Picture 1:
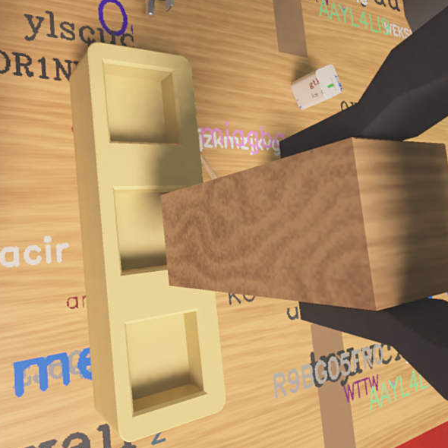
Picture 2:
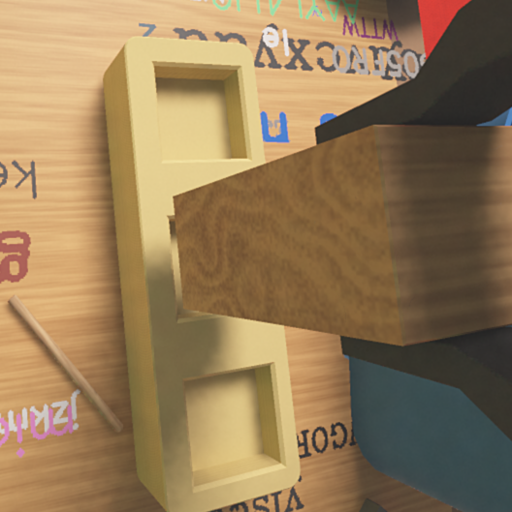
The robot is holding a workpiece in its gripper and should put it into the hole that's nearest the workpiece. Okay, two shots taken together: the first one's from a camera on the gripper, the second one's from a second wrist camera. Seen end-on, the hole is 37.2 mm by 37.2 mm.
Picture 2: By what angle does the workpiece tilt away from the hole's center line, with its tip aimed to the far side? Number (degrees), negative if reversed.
0
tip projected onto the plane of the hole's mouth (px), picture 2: (196, 250)
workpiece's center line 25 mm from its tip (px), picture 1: (241, 233)
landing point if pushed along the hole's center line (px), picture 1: (173, 239)
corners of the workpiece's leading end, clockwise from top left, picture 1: (160, 196), (229, 194), (238, 274), (169, 284)
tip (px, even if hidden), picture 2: (226, 247)
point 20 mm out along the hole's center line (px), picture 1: (178, 224)
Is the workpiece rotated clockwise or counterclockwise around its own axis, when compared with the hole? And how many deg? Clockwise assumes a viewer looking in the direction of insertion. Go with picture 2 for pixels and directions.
0°
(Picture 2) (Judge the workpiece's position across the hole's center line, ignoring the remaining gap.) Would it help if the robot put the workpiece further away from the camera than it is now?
Yes
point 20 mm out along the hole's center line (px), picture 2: (247, 263)
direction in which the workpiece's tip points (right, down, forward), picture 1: [-0.43, 0.12, 0.89]
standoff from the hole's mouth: 22.5 mm
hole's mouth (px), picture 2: (219, 264)
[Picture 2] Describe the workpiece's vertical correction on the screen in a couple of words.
Move it down
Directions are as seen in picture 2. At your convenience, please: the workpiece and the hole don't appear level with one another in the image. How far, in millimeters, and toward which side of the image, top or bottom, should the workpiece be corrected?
Toward the bottom, 5.7 mm
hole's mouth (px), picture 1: (155, 227)
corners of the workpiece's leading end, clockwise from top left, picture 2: (173, 197), (266, 193), (277, 295), (184, 307)
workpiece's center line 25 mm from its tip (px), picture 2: (271, 243)
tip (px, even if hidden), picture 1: (201, 236)
